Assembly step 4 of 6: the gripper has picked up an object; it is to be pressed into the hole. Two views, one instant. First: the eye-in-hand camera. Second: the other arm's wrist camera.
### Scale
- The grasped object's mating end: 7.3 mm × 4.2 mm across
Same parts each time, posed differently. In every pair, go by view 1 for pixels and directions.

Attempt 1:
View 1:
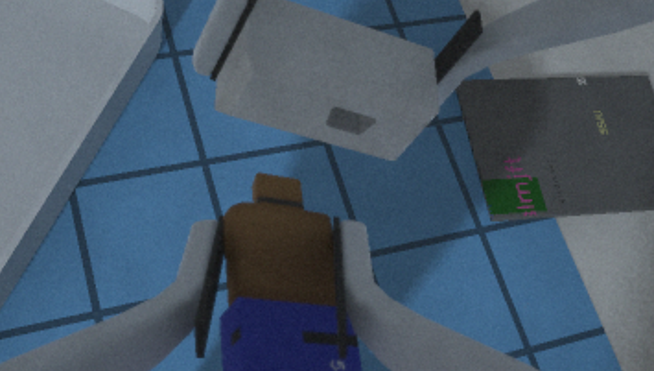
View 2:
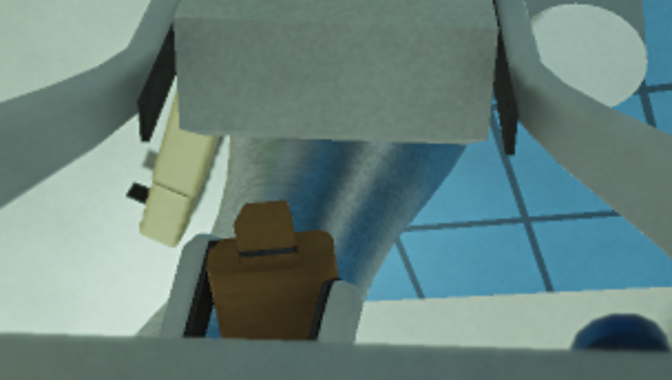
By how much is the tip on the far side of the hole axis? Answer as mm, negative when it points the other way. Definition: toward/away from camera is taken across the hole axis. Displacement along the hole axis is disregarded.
-3.8
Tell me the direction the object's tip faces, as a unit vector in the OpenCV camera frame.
[-0.11, -0.86, 0.50]

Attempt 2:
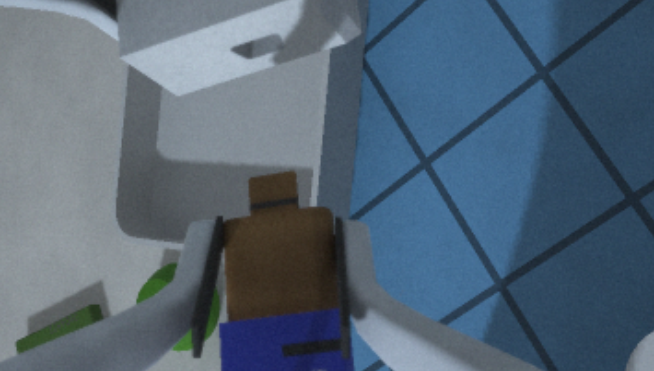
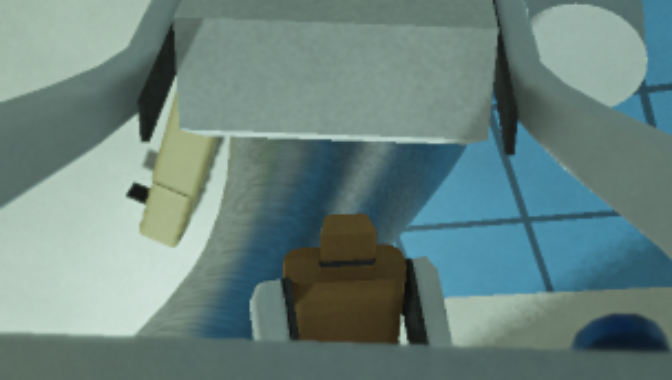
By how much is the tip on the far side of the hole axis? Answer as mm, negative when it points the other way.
5.1
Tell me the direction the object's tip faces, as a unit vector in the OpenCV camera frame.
[-0.08, -0.95, 0.31]

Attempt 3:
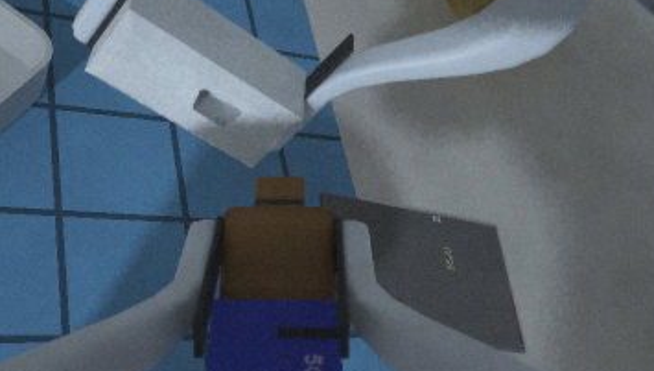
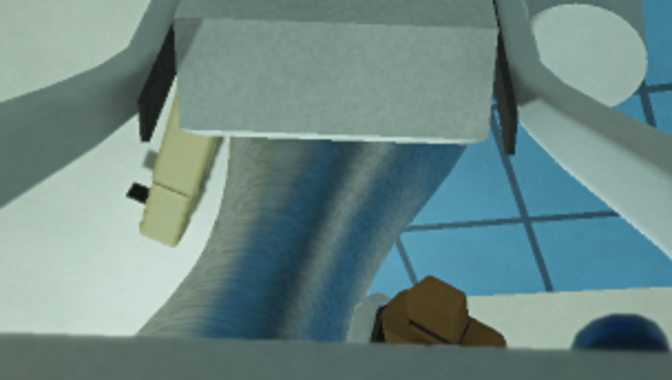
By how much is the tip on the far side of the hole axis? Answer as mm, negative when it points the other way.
-2.7
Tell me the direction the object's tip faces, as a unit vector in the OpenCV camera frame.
[0.01, -0.84, 0.55]

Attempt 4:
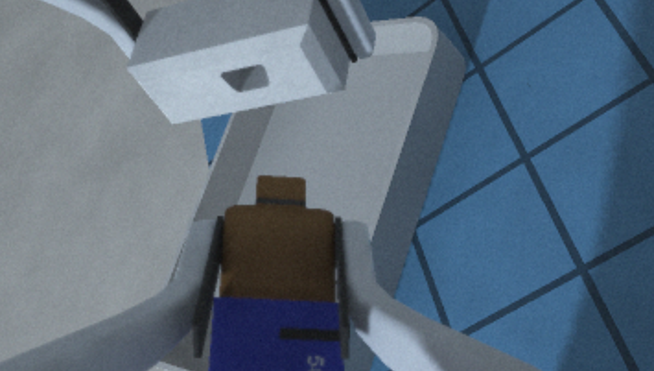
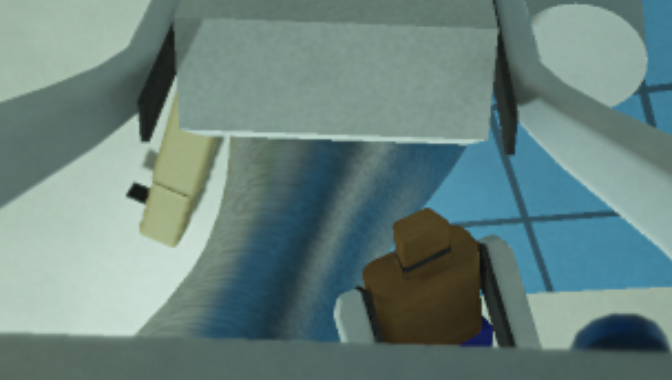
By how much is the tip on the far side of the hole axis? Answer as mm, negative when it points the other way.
0.1
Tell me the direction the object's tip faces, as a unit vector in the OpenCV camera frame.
[0.01, -0.84, 0.55]
